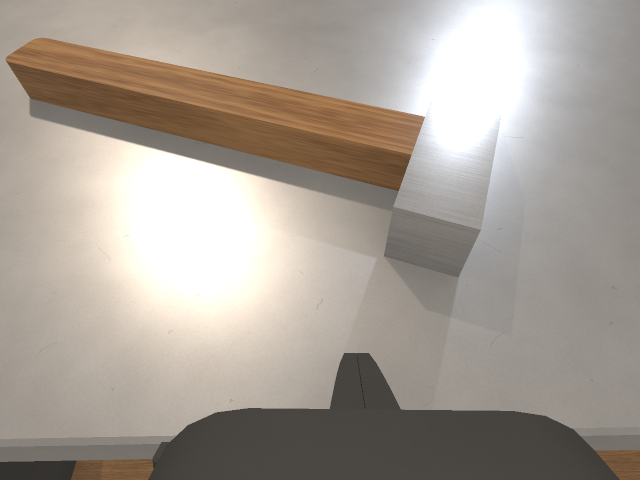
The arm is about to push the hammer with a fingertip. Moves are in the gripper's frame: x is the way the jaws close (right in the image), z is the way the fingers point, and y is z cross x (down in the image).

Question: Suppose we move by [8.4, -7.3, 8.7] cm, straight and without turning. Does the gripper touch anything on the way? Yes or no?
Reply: Yes

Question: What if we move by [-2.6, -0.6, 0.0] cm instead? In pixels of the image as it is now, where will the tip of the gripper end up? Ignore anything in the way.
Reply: [280, 346]
